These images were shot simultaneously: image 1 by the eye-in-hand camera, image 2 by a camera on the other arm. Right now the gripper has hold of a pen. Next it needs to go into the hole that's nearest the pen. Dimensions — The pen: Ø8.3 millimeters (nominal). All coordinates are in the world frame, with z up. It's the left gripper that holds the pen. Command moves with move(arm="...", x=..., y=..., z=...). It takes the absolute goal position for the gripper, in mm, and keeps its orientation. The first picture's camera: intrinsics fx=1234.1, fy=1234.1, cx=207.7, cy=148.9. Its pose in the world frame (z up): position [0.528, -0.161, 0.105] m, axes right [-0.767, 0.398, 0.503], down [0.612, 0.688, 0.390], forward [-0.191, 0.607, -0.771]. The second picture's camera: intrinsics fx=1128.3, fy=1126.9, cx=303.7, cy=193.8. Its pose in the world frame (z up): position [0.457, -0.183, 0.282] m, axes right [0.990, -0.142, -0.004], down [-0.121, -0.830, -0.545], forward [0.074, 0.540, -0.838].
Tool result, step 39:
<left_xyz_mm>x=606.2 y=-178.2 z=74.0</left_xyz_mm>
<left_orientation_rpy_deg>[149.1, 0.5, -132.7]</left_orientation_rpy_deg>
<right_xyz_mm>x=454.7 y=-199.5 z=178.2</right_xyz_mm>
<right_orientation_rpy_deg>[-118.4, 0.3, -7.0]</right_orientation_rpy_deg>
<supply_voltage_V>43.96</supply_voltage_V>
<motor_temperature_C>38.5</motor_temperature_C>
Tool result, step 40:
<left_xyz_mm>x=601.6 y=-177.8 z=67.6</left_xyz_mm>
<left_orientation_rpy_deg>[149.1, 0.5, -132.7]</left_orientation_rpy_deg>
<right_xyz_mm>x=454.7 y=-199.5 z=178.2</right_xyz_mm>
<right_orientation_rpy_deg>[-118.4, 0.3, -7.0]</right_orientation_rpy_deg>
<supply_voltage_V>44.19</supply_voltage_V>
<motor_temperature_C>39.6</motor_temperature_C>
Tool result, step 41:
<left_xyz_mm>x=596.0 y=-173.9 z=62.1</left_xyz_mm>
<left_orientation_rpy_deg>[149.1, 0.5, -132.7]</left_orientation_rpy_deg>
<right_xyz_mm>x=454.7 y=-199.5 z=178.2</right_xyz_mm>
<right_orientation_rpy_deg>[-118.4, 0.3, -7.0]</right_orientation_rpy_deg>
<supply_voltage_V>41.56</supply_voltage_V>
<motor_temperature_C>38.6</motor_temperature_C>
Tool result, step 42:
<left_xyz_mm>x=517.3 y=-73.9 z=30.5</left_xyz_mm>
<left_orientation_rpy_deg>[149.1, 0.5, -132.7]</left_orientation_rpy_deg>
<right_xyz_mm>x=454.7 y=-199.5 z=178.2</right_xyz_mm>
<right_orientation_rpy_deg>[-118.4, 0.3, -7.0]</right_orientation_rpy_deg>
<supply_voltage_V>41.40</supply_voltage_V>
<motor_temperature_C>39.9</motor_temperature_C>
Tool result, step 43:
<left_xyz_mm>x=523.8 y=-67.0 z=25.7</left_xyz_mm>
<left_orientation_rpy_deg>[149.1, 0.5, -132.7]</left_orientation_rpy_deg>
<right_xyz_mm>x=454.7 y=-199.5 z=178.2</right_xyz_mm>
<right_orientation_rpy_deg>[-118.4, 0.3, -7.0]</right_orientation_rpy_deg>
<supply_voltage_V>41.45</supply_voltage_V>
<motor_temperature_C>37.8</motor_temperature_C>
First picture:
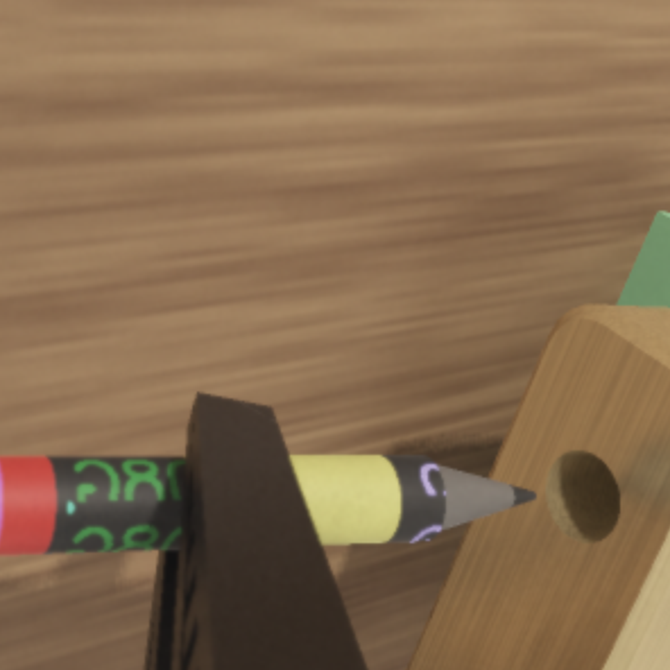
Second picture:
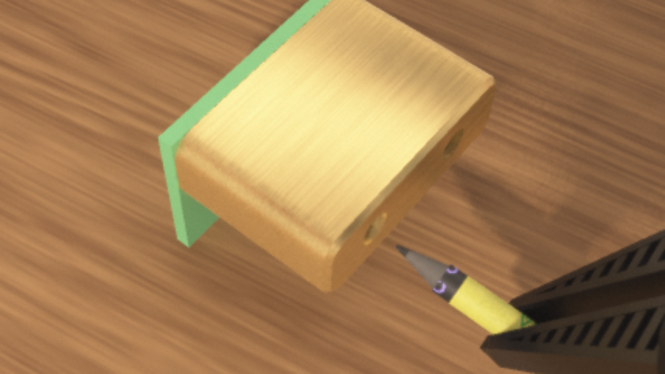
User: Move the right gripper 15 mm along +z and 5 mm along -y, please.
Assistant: move(arm="right", x=454.7, y=-204.5, z=193.2)
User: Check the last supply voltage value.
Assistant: 41.45 V
